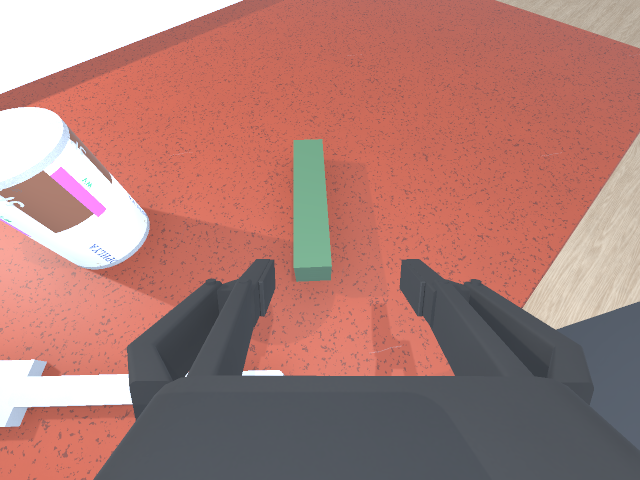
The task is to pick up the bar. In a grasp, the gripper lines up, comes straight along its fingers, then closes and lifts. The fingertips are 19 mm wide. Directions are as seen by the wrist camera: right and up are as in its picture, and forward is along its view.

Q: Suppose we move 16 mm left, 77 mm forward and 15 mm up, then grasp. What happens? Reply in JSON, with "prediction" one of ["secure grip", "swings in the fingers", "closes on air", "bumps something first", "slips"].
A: {"prediction": "secure grip"}

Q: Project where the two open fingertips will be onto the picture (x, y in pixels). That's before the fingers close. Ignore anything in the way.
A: [270, 245] and [357, 246]

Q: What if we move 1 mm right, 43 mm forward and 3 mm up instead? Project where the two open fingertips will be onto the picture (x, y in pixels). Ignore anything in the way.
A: [285, 262] and [385, 263]

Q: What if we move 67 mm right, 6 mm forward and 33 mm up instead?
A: [382, 219] and [504, 219]

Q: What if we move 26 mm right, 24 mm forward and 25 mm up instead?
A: [317, 233] and [427, 233]

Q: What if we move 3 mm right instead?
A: [279, 273] and [404, 273]
